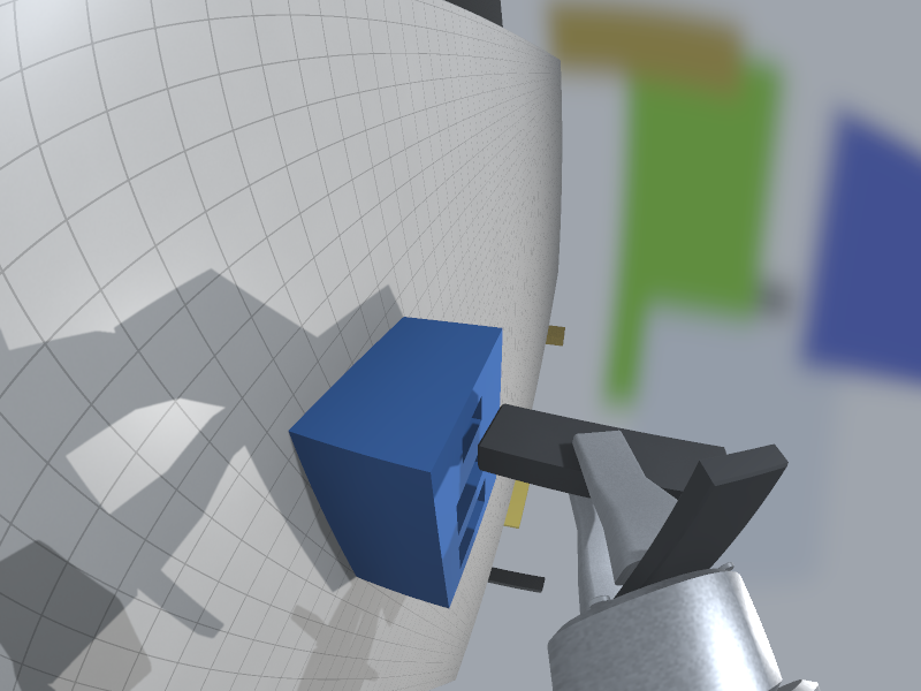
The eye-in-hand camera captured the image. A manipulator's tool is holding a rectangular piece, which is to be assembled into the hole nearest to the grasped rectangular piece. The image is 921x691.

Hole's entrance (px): [472, 428]
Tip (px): [489, 434]
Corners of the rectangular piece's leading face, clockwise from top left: [500, 406], [499, 425], [477, 464], [477, 445]
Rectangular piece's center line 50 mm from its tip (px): [614, 463]
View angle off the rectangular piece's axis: 75°
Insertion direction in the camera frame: [-0.95, -0.13, 0.28]
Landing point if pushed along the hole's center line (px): [471, 431]
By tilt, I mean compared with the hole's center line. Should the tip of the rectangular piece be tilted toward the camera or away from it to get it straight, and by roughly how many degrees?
Toward the camera, 5°
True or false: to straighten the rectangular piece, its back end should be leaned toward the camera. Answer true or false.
false
